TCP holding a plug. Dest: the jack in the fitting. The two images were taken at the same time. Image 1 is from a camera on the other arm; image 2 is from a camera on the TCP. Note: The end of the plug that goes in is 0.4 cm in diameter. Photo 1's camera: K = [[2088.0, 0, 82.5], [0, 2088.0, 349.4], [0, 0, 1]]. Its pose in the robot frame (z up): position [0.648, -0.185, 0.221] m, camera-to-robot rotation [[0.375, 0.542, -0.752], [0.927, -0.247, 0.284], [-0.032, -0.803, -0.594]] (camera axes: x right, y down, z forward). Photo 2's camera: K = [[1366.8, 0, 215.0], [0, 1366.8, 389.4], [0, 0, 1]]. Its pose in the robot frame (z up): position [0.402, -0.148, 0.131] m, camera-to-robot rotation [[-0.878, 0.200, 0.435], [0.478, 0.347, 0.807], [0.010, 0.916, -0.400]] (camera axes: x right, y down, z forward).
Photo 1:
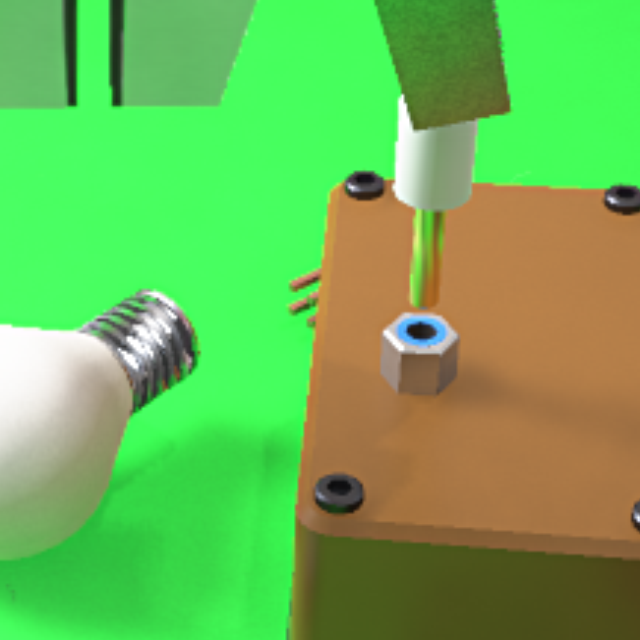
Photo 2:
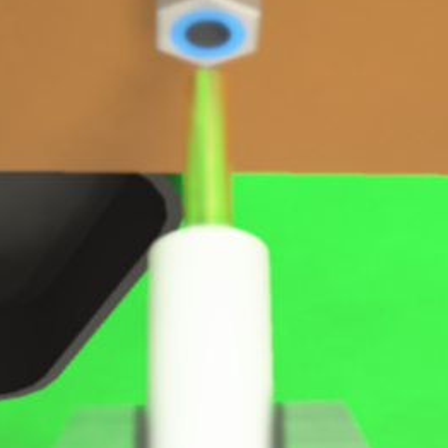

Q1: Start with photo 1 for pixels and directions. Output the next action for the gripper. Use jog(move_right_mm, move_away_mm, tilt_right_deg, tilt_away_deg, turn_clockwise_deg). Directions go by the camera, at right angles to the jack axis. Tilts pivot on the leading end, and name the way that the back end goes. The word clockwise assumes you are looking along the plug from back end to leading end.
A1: jog(0.0, 0.1, 0, 0, 0)

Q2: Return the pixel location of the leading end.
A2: (423, 303)

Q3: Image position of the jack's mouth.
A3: (421, 331)

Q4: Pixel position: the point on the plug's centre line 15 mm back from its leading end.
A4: (431, 209)

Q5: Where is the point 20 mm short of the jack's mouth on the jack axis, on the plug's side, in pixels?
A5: (431, 207)

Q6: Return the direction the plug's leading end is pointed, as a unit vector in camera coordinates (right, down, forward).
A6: [0.03, 0.80, 0.59]

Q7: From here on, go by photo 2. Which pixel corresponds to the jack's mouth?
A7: (207, 34)

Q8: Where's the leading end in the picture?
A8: (207, 77)

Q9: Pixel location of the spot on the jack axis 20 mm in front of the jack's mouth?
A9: (209, 228)

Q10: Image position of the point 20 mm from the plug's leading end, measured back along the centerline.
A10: (209, 278)

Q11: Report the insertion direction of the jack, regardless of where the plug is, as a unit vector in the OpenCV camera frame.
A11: [-0.01, -0.92, 0.40]

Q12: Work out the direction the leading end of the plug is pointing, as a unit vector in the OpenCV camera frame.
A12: [-0.01, -0.92, 0.40]

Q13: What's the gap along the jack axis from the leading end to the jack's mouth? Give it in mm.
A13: 4.7 mm

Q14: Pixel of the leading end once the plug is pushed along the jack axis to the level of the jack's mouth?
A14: (206, 34)

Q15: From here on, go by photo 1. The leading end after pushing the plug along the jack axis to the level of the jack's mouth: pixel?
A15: (421, 332)
